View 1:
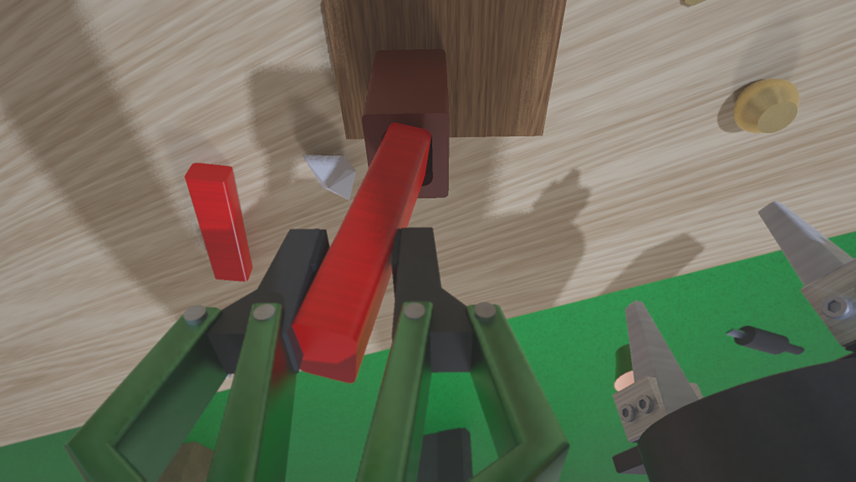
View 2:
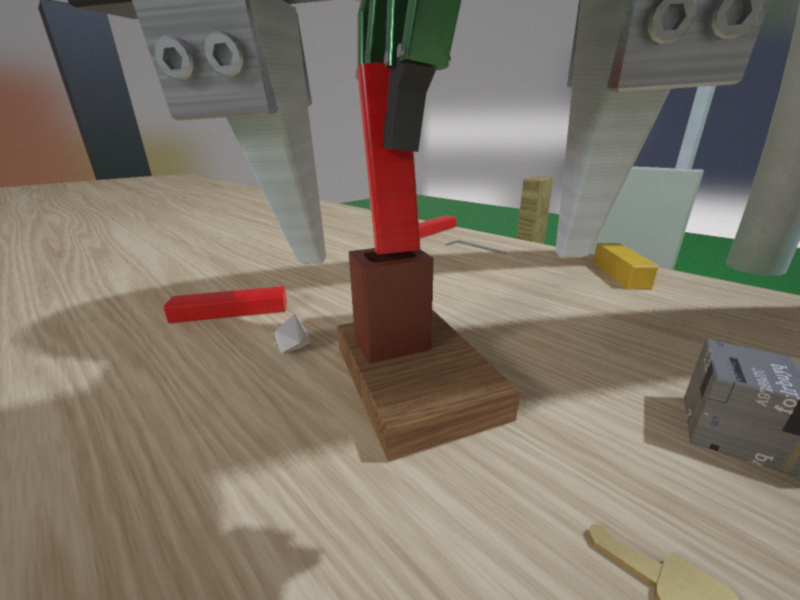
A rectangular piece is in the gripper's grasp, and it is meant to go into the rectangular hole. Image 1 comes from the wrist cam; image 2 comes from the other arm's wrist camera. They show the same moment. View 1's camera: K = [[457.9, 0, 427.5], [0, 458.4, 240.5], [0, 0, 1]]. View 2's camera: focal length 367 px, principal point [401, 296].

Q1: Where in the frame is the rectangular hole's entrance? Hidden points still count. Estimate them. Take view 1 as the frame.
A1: [408, 159]

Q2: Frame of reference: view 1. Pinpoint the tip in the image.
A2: [407, 152]

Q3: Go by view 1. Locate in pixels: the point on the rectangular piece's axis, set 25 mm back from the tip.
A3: [390, 195]

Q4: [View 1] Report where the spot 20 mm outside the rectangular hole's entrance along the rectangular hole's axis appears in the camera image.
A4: [406, 193]

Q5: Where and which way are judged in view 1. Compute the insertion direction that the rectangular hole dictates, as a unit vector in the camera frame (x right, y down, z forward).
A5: [0.00, -0.71, 0.71]

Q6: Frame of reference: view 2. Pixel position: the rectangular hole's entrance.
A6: [389, 254]

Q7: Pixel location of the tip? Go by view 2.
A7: [397, 250]

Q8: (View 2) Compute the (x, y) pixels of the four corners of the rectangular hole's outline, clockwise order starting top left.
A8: [361, 252], [405, 247], [419, 256], [371, 263]

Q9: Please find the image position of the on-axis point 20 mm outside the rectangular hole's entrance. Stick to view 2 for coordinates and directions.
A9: [388, 216]

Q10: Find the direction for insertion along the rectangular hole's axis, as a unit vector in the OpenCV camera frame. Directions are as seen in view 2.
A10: [0.01, 0.91, 0.41]

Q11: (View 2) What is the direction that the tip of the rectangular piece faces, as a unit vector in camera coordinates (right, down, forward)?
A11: [0.08, 0.97, 0.23]

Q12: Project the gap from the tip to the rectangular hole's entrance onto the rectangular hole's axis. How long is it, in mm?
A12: 1.9 mm

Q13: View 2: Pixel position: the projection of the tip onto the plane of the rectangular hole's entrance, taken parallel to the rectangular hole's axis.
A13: [397, 253]

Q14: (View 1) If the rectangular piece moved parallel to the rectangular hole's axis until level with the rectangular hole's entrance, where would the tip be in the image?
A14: [407, 149]

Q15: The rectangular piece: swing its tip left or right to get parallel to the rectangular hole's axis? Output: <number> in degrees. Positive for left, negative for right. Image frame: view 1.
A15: 11

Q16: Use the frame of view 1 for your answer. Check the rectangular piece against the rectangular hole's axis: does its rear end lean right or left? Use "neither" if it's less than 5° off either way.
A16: Left

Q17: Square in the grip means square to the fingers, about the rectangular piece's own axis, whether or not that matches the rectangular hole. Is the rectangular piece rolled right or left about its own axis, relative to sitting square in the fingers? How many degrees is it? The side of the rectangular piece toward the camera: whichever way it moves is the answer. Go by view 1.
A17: 9° right

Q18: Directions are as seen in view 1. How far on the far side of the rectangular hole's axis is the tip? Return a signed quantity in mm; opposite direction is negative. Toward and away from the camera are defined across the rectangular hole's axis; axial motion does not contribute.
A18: -4.3

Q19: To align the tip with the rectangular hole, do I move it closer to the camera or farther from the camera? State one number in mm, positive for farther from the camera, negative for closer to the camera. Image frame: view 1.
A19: 4.3

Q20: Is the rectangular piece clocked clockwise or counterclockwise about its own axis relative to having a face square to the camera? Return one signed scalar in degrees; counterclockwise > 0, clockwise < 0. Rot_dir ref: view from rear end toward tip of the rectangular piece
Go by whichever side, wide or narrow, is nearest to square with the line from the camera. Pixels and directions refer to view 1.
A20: 12

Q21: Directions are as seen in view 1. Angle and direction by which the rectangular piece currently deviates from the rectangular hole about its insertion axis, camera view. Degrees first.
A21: 9° clockwise

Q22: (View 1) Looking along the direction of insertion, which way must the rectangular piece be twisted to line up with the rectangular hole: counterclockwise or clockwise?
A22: counterclockwise

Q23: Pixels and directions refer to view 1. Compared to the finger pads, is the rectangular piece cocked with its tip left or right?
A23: Right

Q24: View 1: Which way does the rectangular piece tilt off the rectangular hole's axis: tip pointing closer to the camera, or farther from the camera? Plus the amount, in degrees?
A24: 1° closer

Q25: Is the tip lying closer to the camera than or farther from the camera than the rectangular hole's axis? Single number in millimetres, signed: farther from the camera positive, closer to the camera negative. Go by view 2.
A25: 1.3
